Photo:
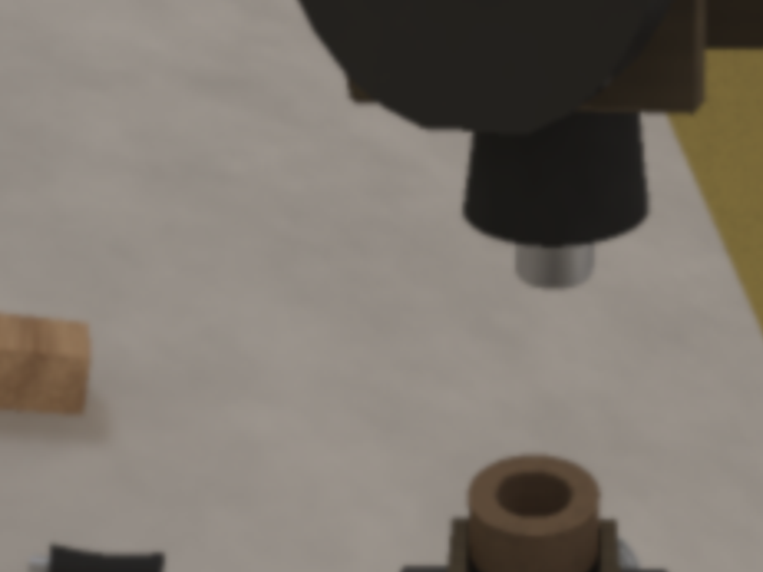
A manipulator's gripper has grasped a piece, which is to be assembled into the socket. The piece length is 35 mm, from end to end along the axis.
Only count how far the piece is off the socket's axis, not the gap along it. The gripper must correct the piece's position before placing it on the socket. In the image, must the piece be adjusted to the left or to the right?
To the left
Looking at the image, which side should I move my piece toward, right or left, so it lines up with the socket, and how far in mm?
Left, 1.4 mm
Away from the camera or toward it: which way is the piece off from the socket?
toward
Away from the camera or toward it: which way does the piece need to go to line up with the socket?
away
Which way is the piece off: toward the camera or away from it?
Toward the camera, 0.8 mm.
